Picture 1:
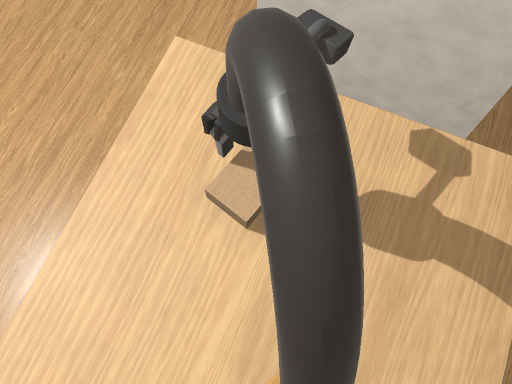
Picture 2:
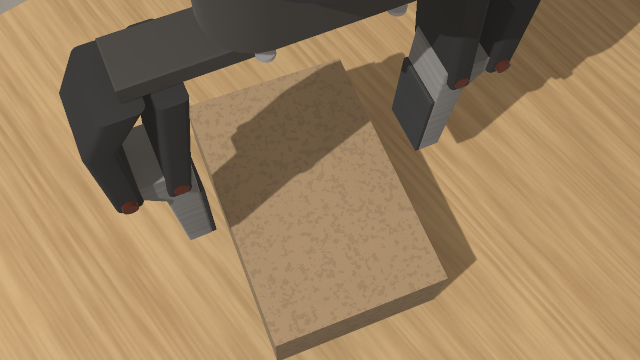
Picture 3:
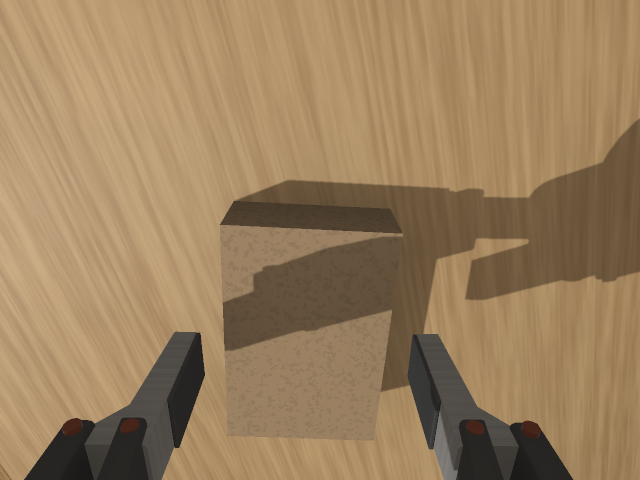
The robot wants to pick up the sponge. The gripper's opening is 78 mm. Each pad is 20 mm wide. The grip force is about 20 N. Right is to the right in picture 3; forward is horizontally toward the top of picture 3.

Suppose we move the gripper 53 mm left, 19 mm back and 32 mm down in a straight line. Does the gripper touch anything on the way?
Yes.
